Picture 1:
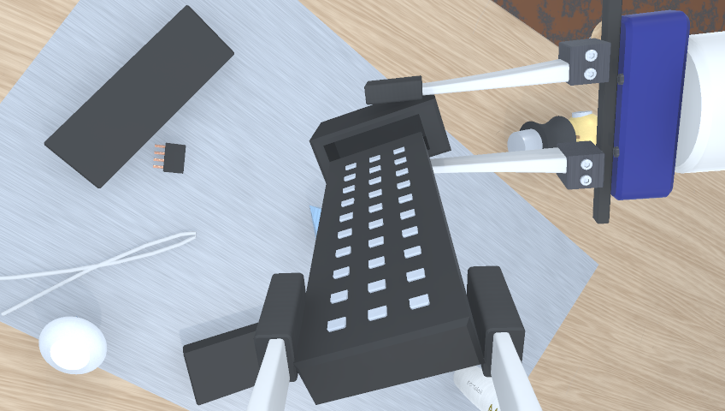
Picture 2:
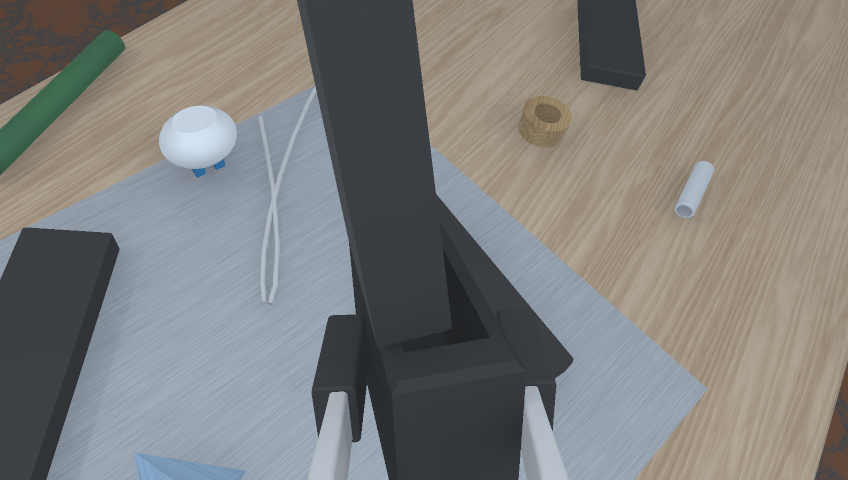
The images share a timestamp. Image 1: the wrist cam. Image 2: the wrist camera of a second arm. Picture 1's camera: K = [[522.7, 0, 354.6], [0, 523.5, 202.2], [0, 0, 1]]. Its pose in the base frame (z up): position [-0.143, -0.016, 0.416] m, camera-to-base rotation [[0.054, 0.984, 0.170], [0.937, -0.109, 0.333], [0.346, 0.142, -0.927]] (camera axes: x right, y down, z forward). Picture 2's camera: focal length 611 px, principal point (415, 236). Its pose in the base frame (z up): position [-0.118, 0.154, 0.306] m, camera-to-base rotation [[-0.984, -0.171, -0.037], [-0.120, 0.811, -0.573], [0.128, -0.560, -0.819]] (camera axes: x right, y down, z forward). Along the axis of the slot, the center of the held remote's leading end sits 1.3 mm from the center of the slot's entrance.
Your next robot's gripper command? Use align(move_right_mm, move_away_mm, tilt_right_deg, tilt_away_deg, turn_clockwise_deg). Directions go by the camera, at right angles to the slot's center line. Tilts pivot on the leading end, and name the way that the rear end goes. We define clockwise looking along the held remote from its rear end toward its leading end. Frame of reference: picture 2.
align(6.1, 1.0, 5, 2, 0)
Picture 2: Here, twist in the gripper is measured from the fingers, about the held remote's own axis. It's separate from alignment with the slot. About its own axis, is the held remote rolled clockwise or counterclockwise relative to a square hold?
Counterclockwise
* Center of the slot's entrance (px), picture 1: (376, 147)
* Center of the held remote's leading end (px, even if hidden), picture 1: (380, 160)
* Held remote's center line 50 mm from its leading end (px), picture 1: (382, 207)
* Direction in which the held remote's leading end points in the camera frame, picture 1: [0.03, -0.45, 0.89]
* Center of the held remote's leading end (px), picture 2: (393, 280)
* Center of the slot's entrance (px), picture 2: (420, 281)
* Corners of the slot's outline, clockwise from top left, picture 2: (366, 238), (432, 229), (490, 337), (403, 352)
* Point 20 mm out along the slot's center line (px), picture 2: (417, 204)
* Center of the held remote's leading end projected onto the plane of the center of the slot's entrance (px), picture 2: (394, 285)
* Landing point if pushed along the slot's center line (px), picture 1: (380, 159)
